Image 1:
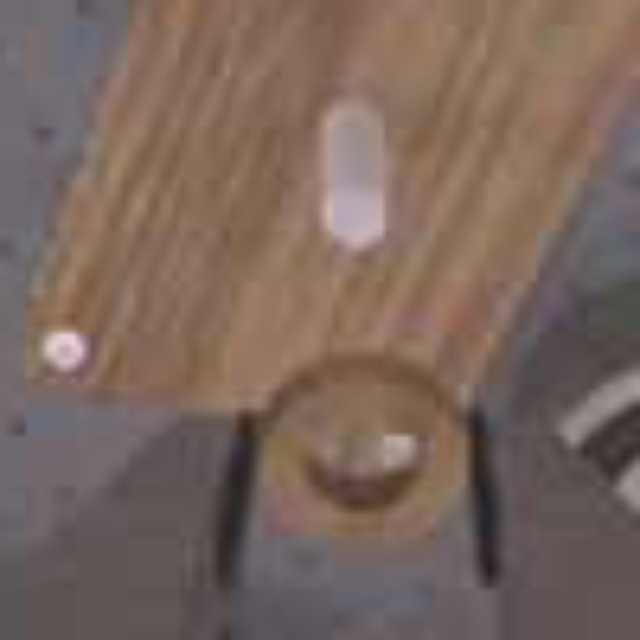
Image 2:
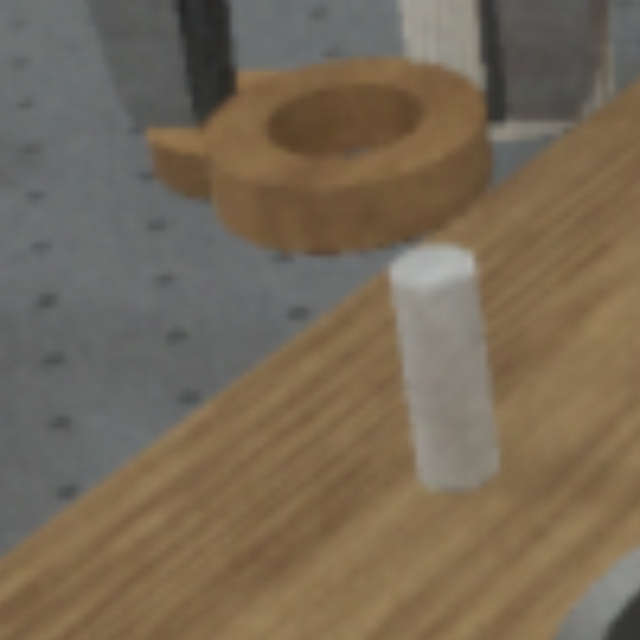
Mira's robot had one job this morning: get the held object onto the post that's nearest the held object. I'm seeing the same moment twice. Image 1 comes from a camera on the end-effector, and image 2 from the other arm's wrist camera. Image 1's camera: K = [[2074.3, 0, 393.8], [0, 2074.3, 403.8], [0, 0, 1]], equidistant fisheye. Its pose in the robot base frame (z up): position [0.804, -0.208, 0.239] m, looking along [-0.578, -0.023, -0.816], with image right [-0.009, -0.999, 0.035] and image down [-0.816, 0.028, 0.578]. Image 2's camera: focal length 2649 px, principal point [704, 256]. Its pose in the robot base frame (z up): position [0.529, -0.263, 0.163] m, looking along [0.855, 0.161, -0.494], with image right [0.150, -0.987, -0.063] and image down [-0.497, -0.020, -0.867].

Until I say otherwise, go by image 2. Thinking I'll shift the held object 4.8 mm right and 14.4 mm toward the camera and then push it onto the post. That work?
No. That move goes the wrong way. Move the held object 4.8 mm right and 14.4 mm away from the camera. Then guide it straight on.
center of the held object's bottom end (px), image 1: [362, 433]
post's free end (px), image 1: [356, 219]
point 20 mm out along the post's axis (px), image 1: [361, 330]
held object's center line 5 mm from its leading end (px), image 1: [363, 464]
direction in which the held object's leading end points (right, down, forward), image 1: [-0.03, -0.58, 0.81]
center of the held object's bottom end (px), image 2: [355, 187]
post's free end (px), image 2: [432, 263]
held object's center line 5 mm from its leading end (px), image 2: [345, 123]
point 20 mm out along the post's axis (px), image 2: [401, 29]
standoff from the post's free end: 14.9 mm
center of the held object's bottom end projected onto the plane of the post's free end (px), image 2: [381, 367]
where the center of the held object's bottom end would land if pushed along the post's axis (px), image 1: [358, 347]
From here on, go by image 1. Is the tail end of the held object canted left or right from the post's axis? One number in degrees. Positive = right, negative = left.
0
